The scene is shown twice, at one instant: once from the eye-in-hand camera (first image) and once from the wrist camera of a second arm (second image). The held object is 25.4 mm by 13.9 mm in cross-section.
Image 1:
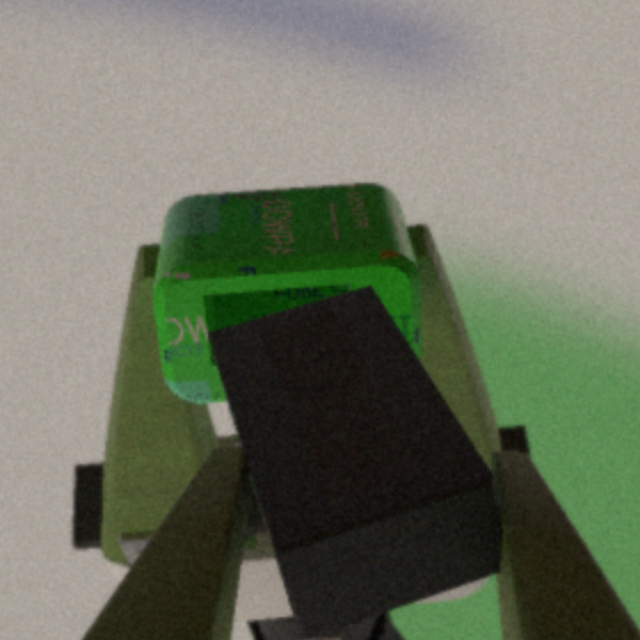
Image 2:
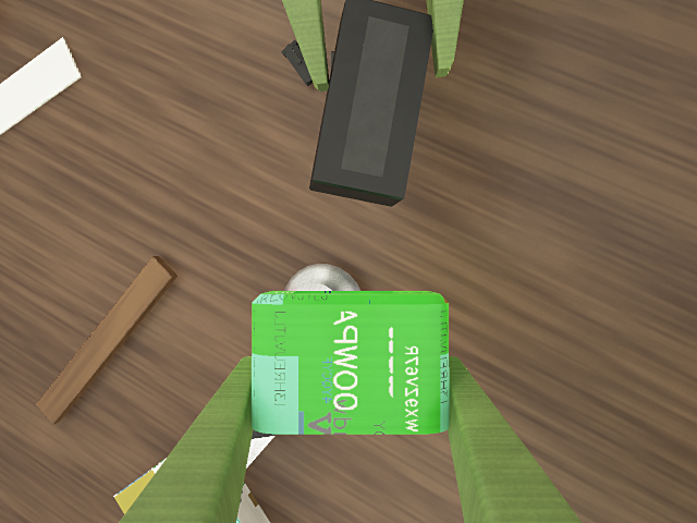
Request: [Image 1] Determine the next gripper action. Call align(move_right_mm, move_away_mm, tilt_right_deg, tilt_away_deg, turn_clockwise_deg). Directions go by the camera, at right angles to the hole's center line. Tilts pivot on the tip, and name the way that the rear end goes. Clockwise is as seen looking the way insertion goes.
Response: align(-2.6, 11.9, -10, 3, 8)
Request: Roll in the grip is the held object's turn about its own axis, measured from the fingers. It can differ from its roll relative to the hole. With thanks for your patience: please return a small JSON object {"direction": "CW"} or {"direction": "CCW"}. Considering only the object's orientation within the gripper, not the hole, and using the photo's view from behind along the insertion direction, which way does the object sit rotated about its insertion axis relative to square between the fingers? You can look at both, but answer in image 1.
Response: {"direction": "CCW"}
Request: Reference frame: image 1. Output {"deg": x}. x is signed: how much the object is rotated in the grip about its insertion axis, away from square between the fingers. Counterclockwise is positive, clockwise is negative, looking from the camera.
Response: {"deg": 12}
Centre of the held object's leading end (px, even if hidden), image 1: [299, 346]
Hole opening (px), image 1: [281, 325]
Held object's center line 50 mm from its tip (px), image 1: [391, 547]
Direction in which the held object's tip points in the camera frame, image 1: [-0.28, -0.40, 0.87]
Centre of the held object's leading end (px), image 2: [354, 195]
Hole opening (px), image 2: [344, 292]
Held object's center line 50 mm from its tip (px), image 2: [385, 25]
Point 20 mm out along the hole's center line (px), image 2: [344, 215]
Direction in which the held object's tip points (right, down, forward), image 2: [-0.18, 0.98, -0.07]
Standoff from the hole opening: 26.7 mm
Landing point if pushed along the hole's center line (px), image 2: [354, 290]
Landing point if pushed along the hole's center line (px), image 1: [293, 264]
